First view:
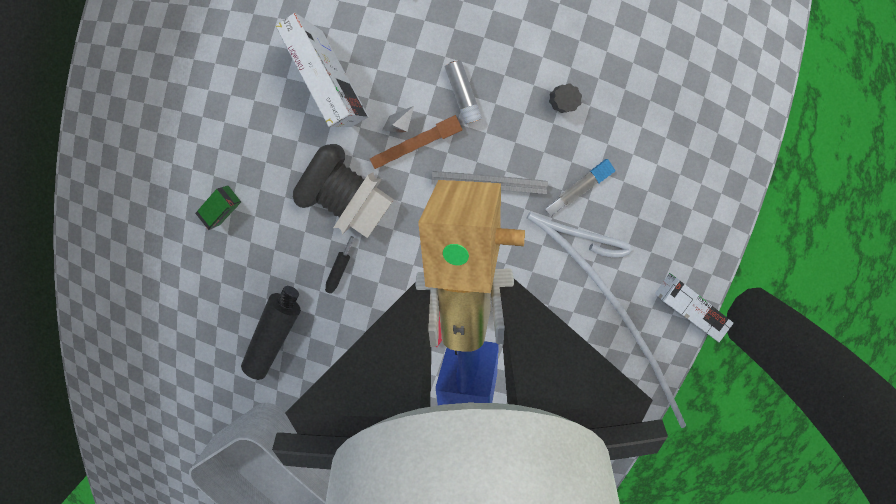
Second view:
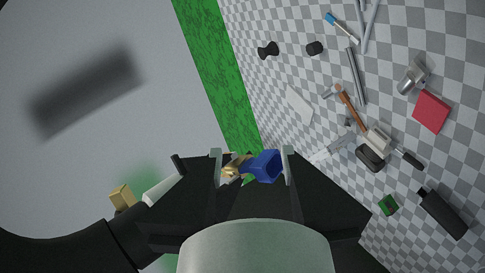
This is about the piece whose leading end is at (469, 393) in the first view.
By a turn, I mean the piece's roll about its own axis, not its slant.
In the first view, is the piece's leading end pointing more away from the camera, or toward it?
Away
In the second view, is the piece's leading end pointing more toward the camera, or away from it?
Toward
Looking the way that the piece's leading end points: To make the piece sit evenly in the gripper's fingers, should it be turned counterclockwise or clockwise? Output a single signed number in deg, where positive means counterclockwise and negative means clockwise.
11
